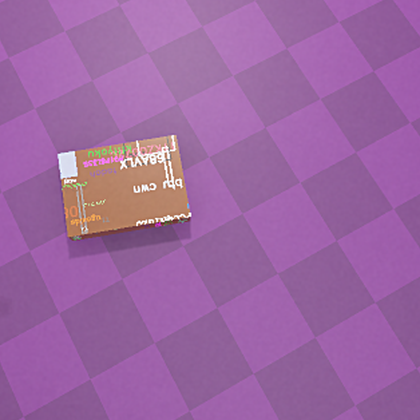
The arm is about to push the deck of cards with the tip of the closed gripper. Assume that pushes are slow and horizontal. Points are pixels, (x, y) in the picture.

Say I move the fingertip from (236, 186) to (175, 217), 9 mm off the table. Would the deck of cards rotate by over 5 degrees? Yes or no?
Yes
